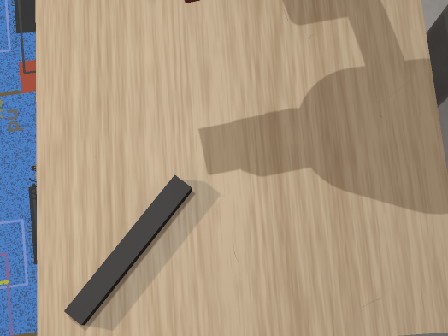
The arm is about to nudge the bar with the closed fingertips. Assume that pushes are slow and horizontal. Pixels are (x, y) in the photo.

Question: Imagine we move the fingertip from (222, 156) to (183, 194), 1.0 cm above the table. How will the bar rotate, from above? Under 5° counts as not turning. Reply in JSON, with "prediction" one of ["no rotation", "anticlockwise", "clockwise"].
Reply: {"prediction": "no rotation"}
